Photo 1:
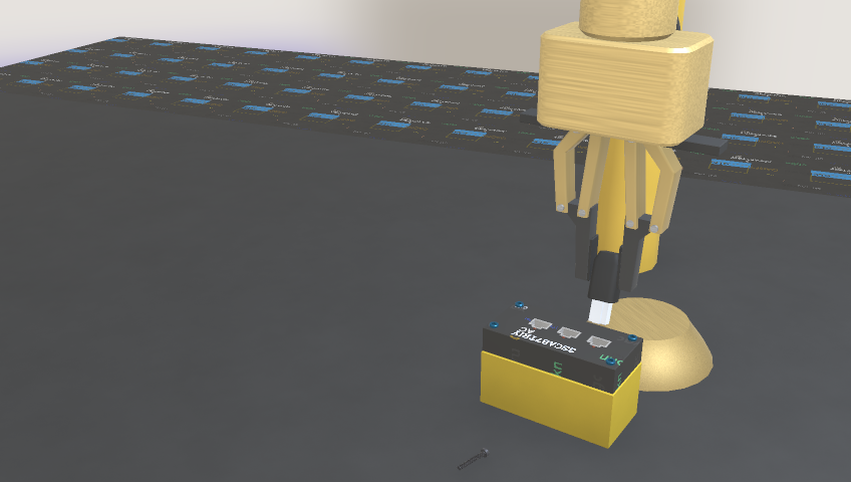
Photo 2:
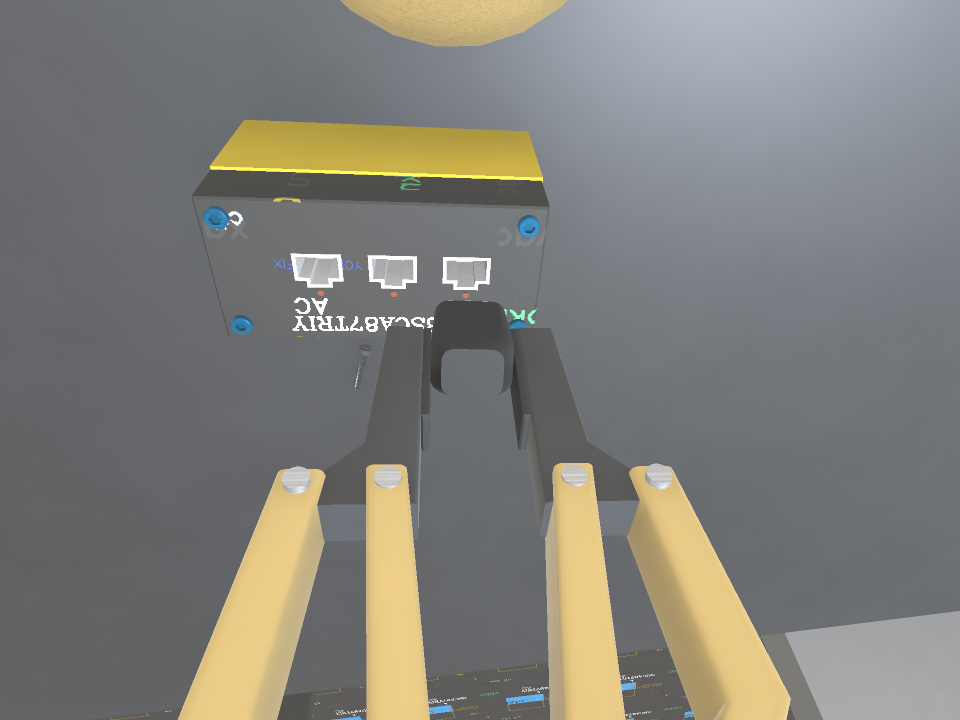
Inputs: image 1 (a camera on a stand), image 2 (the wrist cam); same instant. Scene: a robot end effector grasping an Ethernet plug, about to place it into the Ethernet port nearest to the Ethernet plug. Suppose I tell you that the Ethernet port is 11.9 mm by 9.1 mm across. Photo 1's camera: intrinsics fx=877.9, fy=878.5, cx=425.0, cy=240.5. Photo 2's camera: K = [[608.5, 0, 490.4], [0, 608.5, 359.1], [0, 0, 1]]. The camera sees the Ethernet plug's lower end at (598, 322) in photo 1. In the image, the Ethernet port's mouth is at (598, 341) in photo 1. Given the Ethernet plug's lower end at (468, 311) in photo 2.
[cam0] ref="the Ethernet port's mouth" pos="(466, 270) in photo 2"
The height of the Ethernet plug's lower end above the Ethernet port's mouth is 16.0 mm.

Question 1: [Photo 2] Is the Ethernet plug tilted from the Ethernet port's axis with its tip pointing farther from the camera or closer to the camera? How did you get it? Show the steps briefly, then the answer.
If it were straight, the Ethernet plug would be seen about 35° from end-on
It's seen about 16° from end-on
Its tail end leans 35 - 16 = 19° closer to the camera, so its tip points farther from the camera
So: Farther
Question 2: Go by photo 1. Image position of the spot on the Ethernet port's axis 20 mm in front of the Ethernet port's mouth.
(601, 314)
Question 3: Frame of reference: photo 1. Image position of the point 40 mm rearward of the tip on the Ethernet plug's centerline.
(609, 262)
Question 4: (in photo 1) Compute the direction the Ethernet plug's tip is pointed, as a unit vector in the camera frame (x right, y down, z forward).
[-0.15, 0.98, 0.12]
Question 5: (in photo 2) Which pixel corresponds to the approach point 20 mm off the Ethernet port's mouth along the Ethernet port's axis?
(469, 309)
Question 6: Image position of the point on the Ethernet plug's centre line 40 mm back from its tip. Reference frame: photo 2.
(471, 362)
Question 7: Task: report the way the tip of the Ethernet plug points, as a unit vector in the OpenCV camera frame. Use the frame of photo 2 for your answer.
[-0.05, -0.35, 0.94]
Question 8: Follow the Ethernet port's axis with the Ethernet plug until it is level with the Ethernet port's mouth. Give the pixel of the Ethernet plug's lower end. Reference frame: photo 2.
(466, 281)
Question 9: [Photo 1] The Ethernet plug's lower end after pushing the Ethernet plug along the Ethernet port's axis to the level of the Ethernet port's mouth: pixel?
(596, 343)
